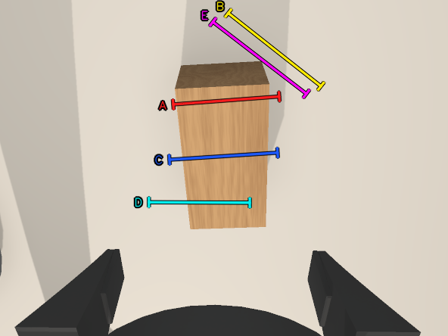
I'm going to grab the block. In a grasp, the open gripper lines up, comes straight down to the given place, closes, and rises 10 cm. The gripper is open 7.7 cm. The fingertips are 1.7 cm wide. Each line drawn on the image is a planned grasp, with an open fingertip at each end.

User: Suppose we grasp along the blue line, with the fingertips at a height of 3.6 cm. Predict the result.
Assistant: It's held firmly, and lifts cleanly.
